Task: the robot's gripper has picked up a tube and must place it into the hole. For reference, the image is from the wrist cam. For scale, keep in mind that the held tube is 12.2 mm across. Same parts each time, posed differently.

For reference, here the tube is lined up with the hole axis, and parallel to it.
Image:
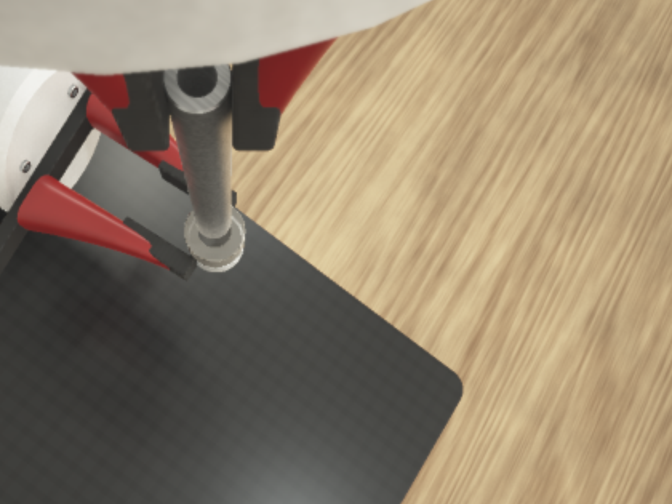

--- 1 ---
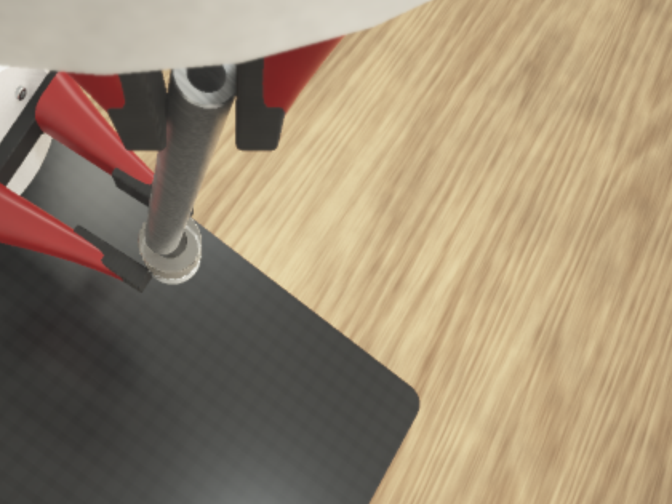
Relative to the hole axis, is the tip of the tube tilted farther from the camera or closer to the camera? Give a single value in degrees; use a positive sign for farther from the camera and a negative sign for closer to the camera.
-1
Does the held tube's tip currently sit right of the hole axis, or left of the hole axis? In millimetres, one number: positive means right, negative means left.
-2.4
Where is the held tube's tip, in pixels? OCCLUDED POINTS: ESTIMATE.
[162, 237]

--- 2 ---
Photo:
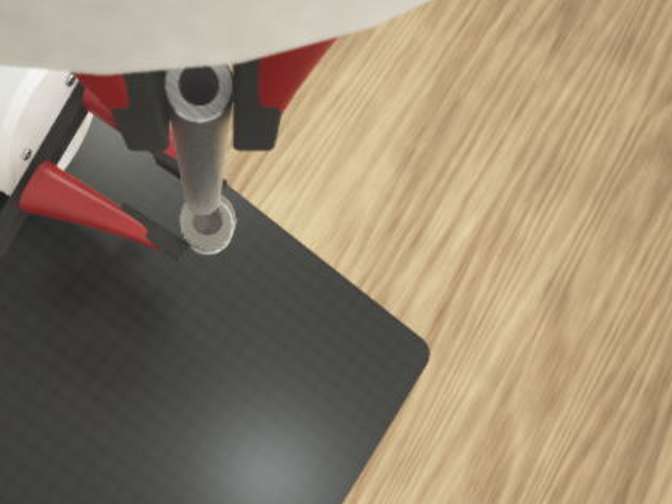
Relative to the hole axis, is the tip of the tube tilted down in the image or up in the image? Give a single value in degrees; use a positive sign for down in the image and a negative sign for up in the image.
0
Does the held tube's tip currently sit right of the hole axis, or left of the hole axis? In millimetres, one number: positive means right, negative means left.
-1.7
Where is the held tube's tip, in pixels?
[202, 197]

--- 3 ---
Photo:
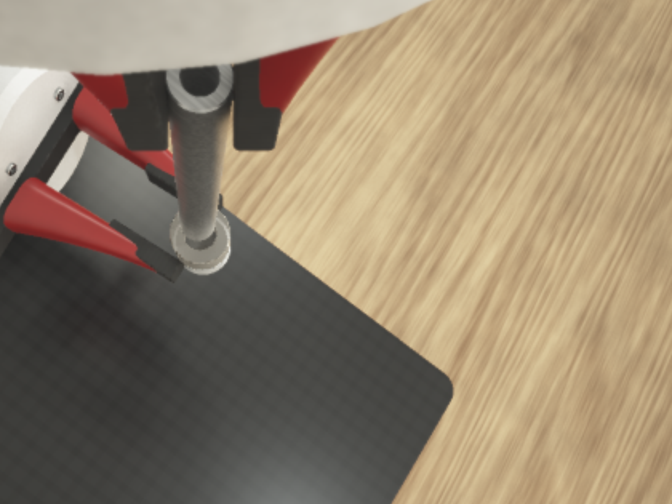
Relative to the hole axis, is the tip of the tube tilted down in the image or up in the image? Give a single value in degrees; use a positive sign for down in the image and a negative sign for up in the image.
1
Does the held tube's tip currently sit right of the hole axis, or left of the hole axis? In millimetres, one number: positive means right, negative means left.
0.0
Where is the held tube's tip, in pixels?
[197, 223]
